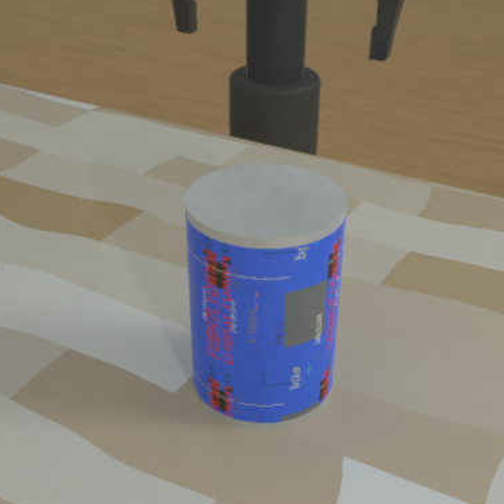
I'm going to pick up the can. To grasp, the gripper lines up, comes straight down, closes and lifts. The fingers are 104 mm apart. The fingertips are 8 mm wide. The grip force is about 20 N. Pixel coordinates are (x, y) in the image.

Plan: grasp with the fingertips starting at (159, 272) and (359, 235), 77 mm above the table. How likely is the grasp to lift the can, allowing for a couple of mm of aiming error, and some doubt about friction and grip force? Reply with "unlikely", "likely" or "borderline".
likely
